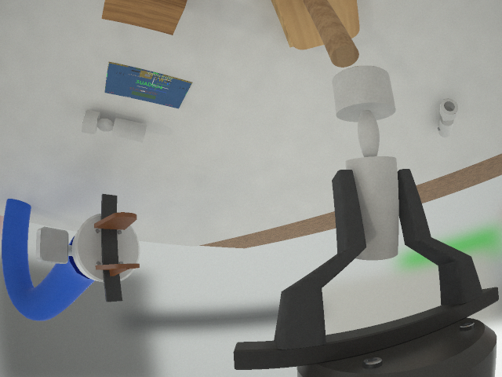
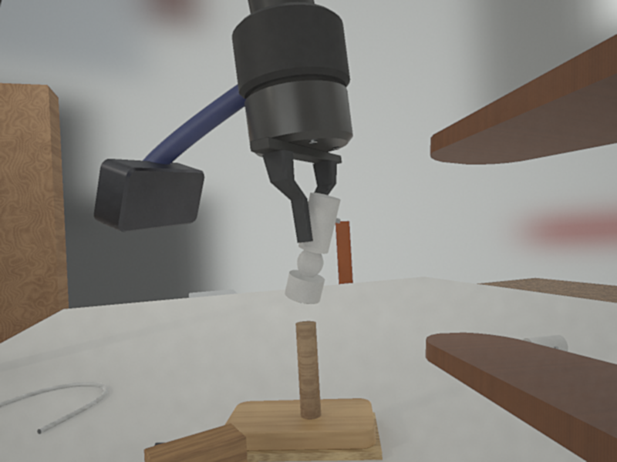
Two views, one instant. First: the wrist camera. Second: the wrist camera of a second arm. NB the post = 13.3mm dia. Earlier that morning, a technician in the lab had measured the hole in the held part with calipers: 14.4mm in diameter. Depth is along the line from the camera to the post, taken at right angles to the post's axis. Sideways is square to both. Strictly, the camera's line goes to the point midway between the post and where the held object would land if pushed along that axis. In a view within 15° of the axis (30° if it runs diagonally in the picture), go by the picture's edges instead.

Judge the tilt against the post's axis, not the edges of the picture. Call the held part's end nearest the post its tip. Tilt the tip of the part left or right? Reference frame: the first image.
Left
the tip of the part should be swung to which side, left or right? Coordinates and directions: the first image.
left
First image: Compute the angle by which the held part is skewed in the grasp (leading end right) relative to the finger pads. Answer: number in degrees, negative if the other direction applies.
0
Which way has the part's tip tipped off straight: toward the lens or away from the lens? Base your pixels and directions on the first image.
Toward the lens, by 14°.
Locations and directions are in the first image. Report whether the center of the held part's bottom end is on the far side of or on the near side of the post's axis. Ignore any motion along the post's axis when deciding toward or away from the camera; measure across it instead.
near side
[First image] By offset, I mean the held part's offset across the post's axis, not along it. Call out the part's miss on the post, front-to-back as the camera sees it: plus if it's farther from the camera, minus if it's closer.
-1.1 mm
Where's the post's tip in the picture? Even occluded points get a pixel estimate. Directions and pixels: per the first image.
[345, 56]
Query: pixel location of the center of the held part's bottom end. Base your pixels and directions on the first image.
[360, 79]
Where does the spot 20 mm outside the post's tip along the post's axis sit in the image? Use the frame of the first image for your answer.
[359, 88]
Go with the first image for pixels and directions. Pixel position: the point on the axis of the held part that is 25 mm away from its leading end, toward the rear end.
[369, 139]
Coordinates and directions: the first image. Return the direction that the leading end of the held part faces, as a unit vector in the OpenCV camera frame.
[-0.03, -1.00, 0.04]
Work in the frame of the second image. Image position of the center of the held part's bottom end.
[302, 297]
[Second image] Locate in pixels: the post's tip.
[305, 322]
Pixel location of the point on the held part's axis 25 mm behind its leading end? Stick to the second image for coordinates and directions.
[310, 260]
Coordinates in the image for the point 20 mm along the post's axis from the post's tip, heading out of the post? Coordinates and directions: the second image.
[304, 291]
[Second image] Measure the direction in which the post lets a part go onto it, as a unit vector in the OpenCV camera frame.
[0.06, 1.00, -0.01]
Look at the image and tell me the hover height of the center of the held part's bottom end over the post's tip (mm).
16.5
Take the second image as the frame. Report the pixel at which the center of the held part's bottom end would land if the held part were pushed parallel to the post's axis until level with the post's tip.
[303, 322]
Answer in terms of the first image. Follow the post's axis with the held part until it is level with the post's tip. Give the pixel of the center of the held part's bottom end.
[348, 53]
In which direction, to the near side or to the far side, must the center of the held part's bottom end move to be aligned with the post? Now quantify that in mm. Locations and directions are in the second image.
1.8 mm to the near side
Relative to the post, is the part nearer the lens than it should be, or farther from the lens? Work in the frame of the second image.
Farther
